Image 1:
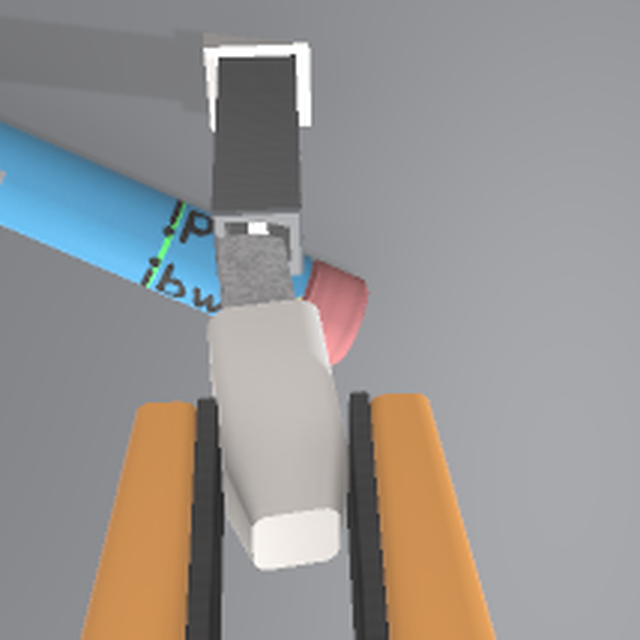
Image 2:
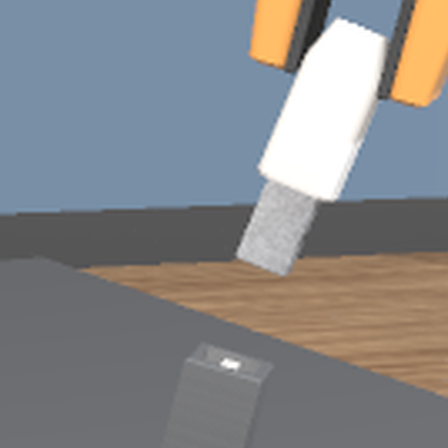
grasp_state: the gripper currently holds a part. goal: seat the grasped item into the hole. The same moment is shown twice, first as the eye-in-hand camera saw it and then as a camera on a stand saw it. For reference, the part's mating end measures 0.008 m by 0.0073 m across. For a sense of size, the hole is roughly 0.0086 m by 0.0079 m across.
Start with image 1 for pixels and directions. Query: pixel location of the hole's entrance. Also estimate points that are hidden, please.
[258, 246]

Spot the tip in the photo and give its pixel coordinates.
[251, 260]

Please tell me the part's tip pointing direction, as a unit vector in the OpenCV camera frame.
[-0.18, -0.50, 0.85]

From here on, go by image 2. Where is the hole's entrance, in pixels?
[230, 360]

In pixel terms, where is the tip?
[263, 265]

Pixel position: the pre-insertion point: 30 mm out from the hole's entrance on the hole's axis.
[287, 152]

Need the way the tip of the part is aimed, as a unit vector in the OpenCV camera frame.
[-0.38, 0.91, 0.20]

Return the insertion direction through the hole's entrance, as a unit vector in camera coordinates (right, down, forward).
[-0.24, 0.93, 0.28]

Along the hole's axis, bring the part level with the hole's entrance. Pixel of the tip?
[241, 344]

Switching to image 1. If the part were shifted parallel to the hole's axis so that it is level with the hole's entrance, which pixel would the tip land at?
[251, 184]

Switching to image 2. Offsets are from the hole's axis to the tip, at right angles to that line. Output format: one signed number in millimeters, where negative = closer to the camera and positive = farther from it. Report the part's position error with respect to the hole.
10.5

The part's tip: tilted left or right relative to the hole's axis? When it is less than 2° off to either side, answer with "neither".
left

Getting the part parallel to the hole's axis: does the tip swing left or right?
right

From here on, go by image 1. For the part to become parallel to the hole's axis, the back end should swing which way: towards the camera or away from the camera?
away

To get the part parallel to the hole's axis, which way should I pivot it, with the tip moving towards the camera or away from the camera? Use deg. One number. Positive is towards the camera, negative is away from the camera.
6

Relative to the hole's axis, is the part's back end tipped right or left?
right
